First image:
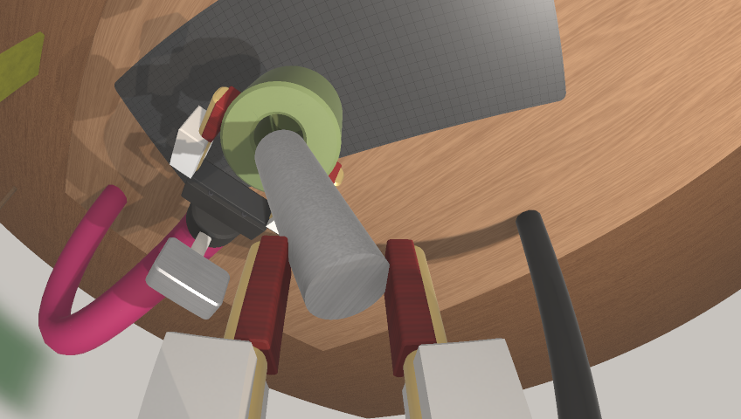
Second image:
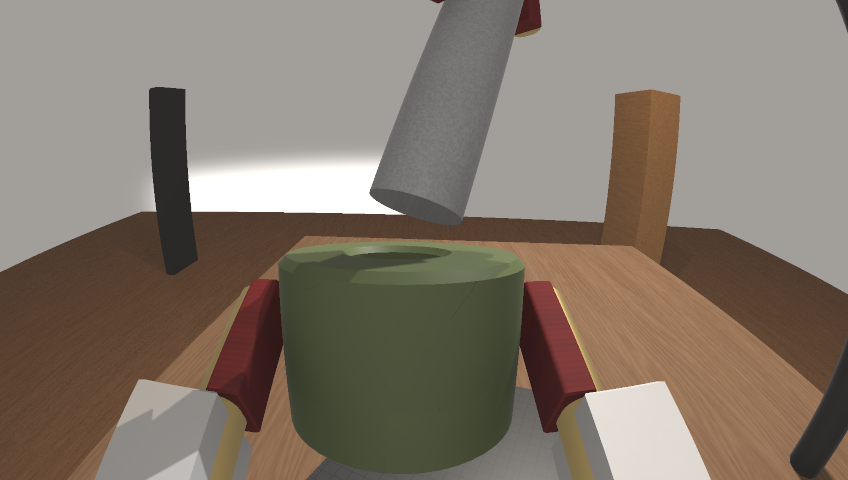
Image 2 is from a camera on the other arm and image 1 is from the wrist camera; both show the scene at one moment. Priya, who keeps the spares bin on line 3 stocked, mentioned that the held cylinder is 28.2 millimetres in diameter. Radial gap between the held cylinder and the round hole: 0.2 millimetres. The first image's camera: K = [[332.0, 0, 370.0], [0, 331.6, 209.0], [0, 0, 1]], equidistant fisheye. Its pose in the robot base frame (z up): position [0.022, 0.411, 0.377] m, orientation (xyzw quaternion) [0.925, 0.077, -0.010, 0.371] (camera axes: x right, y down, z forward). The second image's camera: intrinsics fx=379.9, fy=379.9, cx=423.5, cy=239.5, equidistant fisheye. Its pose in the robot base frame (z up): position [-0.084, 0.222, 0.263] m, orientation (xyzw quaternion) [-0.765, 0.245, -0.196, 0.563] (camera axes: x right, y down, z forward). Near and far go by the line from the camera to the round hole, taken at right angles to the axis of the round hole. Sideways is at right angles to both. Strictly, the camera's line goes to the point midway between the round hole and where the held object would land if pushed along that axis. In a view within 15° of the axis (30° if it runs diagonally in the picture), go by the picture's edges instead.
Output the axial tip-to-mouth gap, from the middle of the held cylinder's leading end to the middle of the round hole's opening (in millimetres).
12.7
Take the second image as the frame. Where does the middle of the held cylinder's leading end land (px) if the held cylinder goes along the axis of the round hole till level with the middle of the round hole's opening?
[414, 251]
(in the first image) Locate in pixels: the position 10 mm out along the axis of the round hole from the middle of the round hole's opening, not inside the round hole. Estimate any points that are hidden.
[274, 146]
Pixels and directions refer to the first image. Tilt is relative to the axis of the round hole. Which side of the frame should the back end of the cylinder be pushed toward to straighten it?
Left
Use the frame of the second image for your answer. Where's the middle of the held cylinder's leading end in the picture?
[415, 207]
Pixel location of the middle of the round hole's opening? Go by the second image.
[396, 251]
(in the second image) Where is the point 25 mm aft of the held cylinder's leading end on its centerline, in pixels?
[439, 133]
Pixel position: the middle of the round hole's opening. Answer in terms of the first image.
[277, 139]
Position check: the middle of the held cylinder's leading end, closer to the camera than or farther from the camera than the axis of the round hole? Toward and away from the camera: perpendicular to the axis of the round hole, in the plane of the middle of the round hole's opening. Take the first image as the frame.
farther
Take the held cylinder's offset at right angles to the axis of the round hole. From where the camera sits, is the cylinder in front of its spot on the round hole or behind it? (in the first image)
behind
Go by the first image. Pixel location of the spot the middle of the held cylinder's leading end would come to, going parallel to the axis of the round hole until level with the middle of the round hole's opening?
[285, 145]
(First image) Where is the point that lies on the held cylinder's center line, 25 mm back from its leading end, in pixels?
[292, 177]
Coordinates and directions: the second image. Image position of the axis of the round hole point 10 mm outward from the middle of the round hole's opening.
[396, 217]
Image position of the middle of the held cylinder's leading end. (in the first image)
[281, 155]
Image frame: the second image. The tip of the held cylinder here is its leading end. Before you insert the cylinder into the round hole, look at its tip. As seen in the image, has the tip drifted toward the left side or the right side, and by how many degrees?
The left side, 17 degrees
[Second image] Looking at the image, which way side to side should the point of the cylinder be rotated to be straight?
Right
